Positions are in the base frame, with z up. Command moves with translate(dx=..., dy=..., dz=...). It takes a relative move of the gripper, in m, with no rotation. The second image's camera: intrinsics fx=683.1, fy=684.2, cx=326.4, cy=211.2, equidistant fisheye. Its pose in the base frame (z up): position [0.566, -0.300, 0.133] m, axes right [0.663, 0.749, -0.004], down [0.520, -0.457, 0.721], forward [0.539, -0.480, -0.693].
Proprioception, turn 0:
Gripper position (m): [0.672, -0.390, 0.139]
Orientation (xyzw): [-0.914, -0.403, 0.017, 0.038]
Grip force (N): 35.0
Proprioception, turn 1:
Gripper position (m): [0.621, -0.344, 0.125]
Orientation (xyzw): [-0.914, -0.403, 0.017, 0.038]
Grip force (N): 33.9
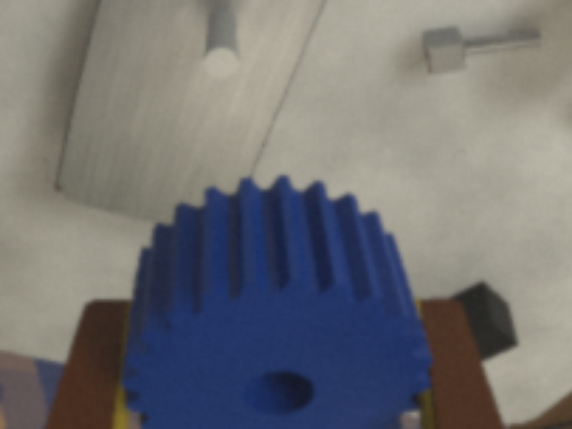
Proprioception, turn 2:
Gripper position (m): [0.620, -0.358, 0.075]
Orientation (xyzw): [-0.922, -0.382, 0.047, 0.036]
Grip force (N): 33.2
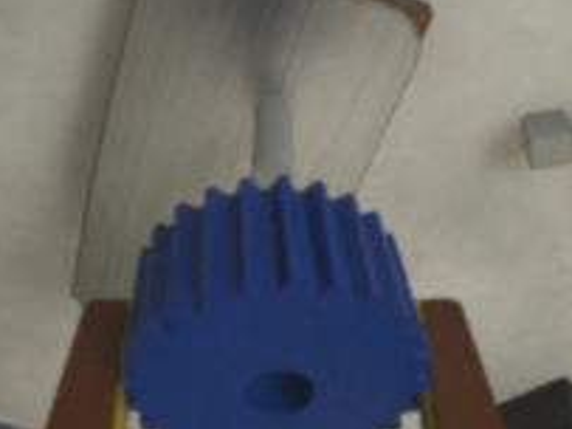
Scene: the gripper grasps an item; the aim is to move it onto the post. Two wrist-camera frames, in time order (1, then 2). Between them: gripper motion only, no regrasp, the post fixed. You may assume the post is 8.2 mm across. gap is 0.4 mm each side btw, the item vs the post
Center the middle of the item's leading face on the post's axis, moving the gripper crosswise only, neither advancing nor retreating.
translate(dx=0.001, dy=0.000, dz=0.000)
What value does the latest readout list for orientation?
[-0.922, -0.382, 0.047, 0.036]
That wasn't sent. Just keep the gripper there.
translate(dx=0.000, dy=0.000, dz=0.000)
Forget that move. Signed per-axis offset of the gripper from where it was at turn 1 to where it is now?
[-0.001, -0.014, -0.050]
